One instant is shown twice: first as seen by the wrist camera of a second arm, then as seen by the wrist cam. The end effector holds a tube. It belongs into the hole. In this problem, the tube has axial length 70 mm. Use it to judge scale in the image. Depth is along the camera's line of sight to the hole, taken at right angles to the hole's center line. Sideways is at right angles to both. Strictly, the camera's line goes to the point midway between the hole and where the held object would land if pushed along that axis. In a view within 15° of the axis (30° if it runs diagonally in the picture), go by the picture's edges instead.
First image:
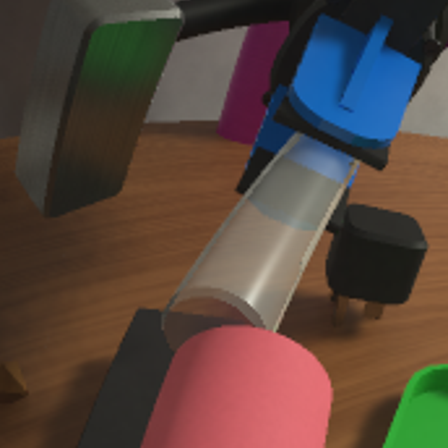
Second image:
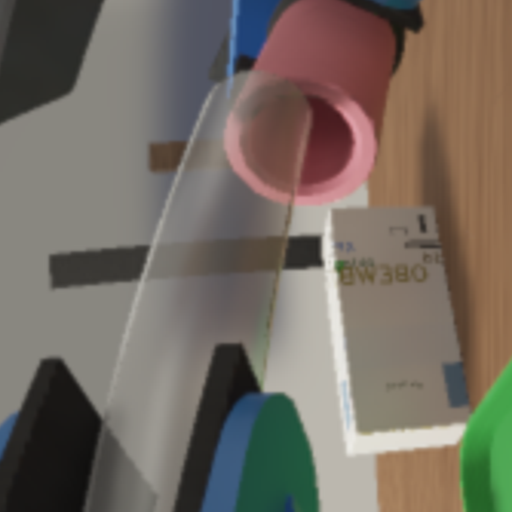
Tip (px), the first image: (211, 338)
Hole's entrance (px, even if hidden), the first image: (250, 386)
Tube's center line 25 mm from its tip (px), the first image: (269, 235)
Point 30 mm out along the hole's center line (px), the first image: (292, 252)
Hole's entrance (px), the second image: (300, 146)
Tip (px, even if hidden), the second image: (259, 112)
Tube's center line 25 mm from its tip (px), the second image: (219, 247)
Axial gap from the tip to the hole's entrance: 1.5 mm
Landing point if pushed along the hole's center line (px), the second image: (261, 106)
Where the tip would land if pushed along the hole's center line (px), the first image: (208, 347)
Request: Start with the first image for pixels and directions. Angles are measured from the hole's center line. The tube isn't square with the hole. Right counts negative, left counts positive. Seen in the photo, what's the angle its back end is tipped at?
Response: -5.3°
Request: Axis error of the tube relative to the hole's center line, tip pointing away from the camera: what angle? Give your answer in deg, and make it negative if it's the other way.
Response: -1.1
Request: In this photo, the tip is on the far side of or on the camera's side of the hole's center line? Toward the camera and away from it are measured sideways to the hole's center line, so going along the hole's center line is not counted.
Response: Camera's side
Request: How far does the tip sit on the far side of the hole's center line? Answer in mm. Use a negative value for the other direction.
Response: -4.8
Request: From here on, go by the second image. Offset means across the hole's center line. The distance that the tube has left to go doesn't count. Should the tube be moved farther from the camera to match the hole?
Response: Yes
